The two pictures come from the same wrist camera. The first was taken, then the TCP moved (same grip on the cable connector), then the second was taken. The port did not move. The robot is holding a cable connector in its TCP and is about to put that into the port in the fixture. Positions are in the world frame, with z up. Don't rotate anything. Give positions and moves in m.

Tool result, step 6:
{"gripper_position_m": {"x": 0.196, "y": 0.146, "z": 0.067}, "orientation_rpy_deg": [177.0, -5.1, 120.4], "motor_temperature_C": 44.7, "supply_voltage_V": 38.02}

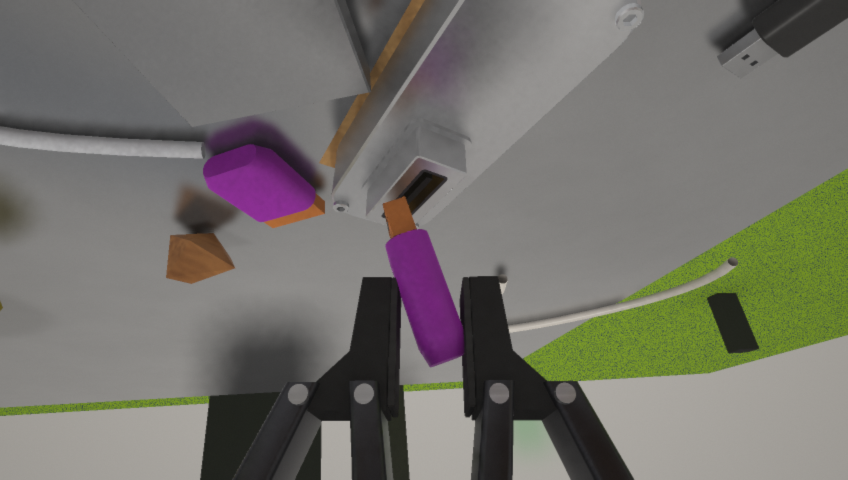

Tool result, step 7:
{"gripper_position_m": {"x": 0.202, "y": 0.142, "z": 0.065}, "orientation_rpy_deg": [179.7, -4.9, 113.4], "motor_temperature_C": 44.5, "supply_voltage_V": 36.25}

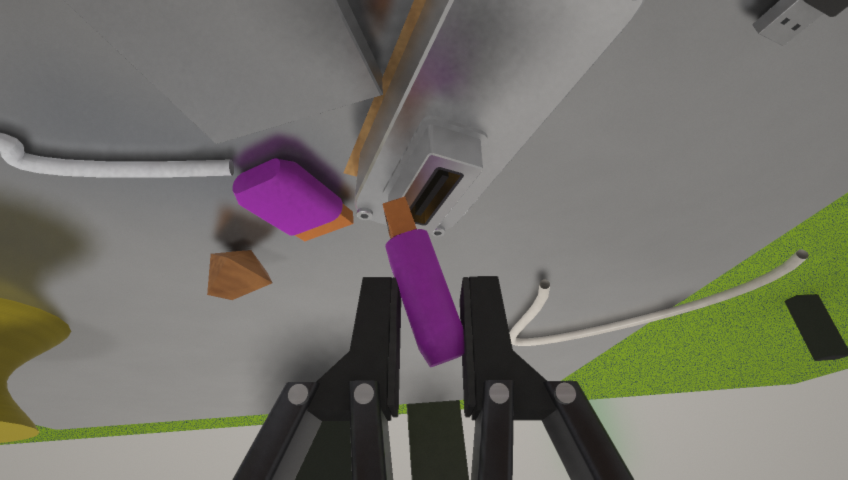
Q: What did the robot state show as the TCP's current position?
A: {"x": 0.202, "y": 0.142, "z": 0.065}
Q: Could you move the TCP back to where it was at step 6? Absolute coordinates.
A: {"x": 0.196, "y": 0.146, "z": 0.067}
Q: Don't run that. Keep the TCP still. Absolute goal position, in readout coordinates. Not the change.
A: {"x": 0.202, "y": 0.142, "z": 0.065}
